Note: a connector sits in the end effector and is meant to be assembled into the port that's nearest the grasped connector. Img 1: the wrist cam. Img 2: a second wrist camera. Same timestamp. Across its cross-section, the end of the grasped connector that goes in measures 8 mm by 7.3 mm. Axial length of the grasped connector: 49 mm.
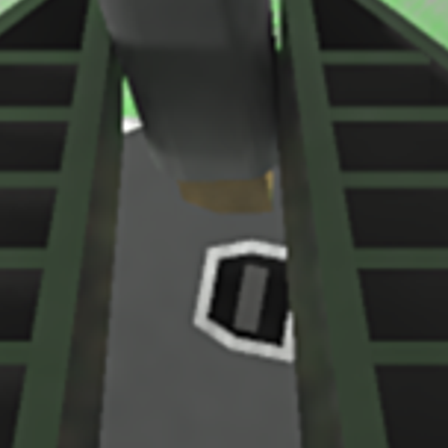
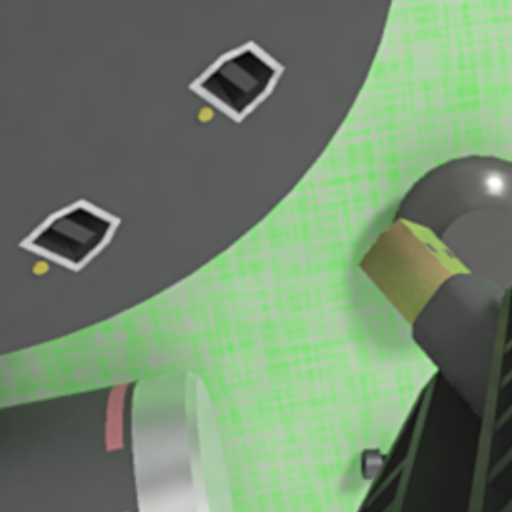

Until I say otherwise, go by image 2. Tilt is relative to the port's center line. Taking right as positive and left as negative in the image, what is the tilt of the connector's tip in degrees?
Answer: -5.3°

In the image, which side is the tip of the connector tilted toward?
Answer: Left

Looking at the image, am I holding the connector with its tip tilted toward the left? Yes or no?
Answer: Yes

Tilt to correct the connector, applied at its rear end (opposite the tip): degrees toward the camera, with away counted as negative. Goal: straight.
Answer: -1.6°

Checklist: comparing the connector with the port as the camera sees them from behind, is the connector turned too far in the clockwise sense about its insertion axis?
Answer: No

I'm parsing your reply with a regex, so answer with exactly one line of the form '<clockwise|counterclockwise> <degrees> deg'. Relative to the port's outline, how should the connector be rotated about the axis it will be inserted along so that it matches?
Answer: clockwise 11.4 deg

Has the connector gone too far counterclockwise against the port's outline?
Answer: Yes

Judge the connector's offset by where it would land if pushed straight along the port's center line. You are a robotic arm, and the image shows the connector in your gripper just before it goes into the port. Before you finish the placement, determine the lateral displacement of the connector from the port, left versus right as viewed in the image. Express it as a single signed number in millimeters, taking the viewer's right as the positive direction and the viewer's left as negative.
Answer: +4.0 mm
